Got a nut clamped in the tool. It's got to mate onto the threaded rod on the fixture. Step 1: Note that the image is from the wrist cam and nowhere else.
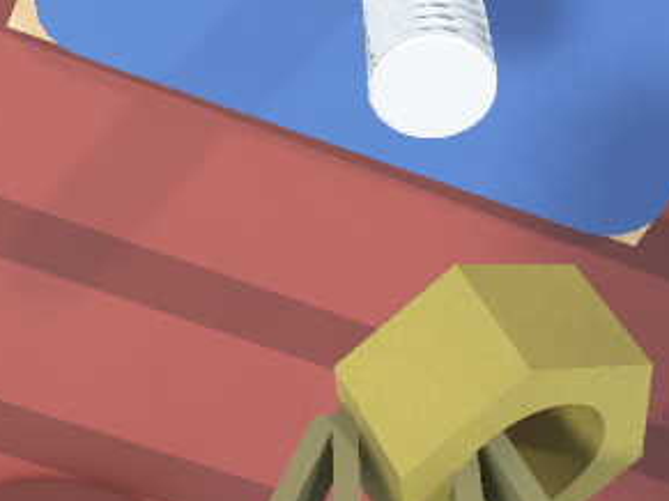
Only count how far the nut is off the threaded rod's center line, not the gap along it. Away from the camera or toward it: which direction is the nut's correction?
Toward the camera.
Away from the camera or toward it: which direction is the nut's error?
Away from the camera.
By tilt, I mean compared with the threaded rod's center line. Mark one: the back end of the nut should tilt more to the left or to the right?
left
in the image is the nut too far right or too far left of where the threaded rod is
too far left
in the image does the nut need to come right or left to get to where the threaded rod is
right
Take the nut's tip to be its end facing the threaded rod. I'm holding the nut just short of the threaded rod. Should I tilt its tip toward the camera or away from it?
Away from the camera.
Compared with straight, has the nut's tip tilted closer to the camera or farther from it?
Closer to the camera.
